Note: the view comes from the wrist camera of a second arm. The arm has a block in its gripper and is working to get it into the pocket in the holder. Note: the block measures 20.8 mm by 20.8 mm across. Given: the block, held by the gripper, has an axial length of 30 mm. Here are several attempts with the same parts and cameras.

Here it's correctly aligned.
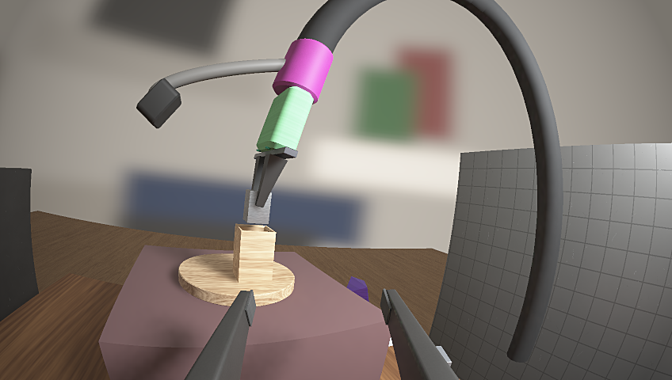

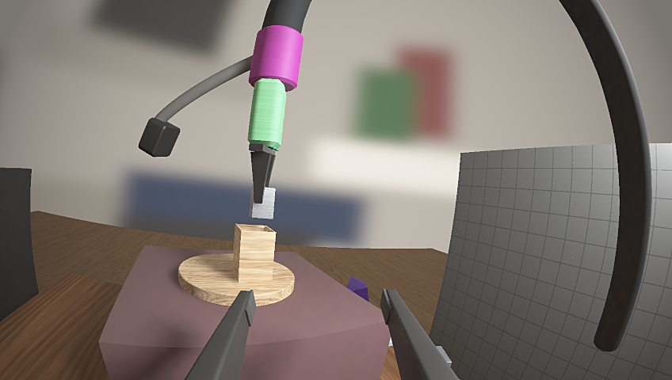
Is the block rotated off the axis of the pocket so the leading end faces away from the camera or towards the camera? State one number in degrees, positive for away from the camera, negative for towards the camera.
-6

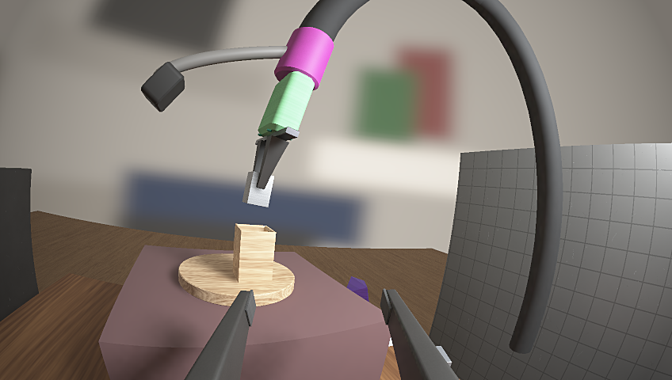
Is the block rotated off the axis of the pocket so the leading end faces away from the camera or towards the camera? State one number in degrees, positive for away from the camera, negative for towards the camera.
-4

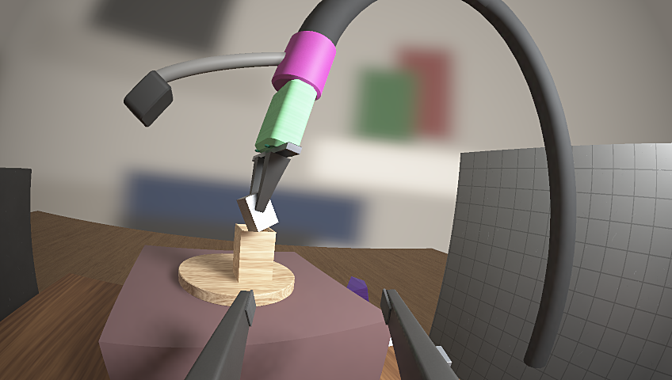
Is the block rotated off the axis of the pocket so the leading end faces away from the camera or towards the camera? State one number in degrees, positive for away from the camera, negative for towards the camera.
1

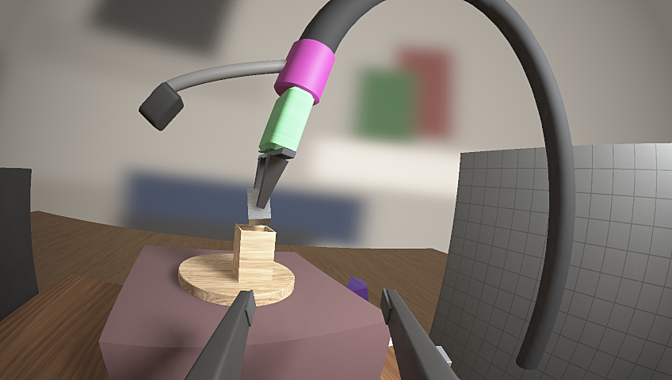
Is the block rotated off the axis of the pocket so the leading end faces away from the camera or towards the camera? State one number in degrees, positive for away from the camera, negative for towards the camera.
-26

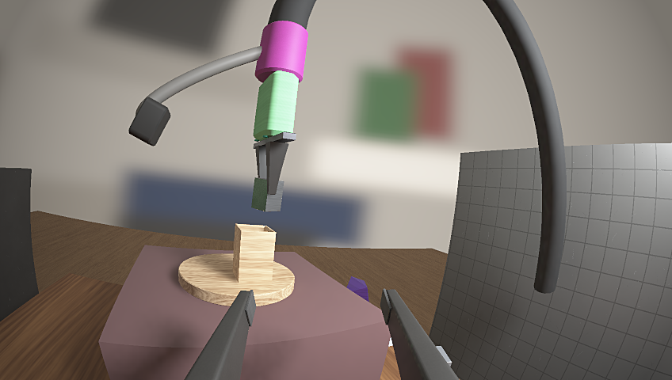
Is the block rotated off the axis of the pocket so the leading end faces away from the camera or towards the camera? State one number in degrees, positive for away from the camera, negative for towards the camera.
3

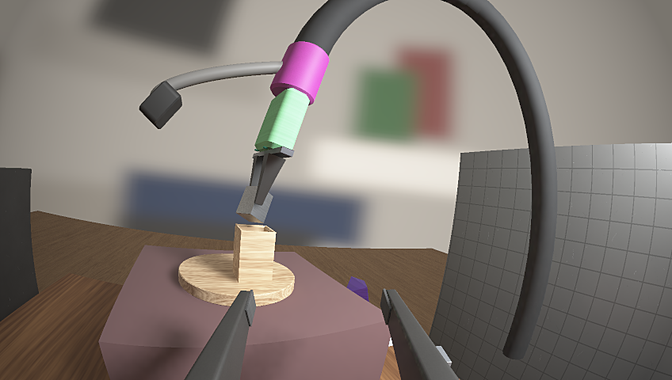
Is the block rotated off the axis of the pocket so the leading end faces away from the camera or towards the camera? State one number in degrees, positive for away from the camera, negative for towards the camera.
-24

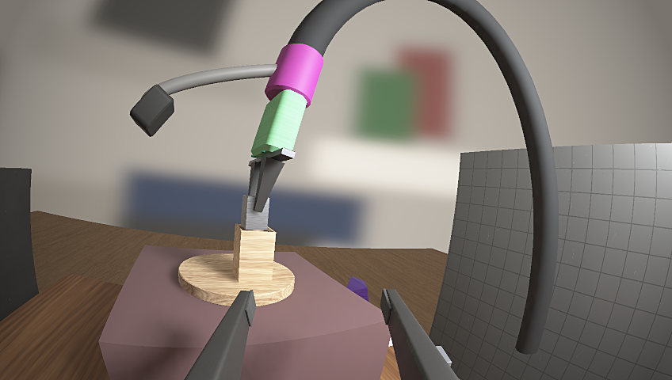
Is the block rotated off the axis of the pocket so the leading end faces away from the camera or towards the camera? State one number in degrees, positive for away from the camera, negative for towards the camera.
-1
